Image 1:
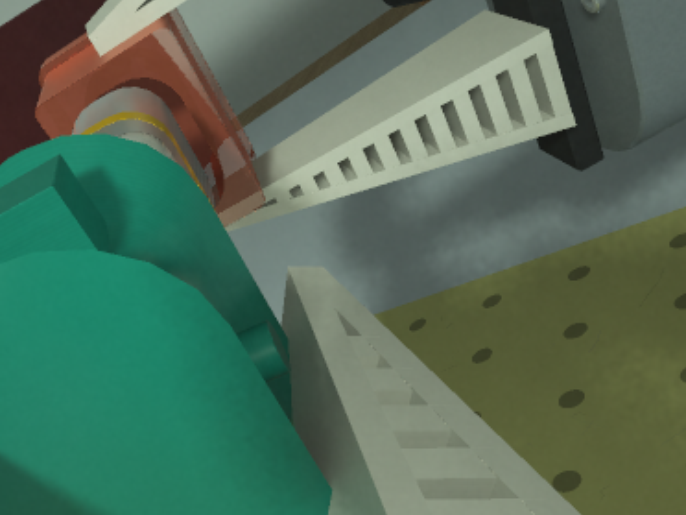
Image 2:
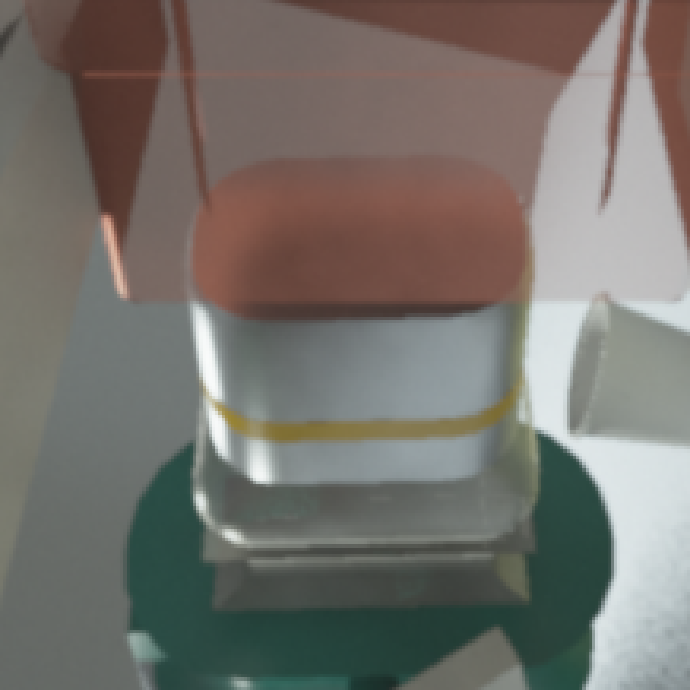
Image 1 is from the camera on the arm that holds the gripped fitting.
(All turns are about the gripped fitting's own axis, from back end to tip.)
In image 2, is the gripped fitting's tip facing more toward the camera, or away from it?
toward

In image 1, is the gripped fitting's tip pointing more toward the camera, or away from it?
away

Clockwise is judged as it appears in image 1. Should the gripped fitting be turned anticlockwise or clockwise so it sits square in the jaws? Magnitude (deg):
clockwise, 28.9°

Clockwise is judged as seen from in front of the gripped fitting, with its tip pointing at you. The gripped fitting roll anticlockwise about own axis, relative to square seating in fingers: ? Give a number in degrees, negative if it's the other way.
-28.9
